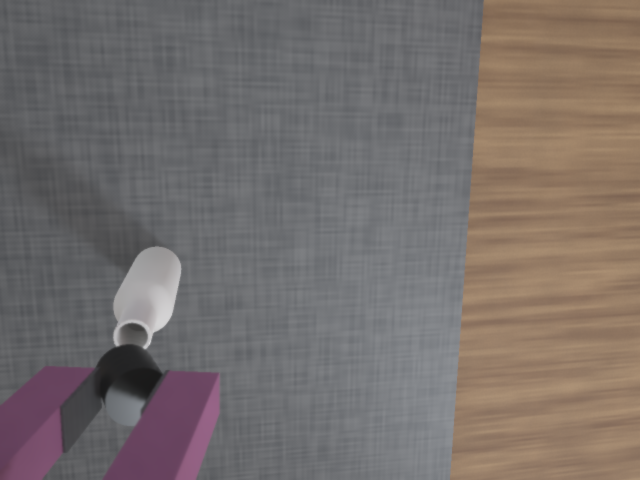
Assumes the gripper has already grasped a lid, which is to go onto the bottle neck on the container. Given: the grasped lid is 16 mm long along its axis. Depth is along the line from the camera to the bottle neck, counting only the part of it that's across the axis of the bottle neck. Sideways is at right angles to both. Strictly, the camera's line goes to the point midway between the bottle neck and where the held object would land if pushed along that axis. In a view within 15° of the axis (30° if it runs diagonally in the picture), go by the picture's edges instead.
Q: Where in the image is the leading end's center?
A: [124, 370]

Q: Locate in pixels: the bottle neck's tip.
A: [132, 337]

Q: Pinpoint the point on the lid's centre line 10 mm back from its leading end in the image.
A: [132, 386]

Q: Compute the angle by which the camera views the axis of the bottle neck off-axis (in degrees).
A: 22.9

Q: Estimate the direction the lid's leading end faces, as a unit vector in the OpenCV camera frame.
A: [-0.50, -0.22, 0.83]

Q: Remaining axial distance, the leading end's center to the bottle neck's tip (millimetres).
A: 15.5 mm

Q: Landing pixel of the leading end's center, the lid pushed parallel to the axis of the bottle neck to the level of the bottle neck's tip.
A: [132, 348]

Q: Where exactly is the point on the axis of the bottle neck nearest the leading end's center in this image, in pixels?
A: [124, 358]

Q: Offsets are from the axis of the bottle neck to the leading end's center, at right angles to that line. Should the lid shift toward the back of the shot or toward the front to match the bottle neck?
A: Toward the front

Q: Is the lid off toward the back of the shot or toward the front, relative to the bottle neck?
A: Toward the back

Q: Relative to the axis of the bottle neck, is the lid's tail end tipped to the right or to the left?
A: Right

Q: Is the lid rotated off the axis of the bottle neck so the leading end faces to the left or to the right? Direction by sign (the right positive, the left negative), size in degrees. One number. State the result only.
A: -19.2
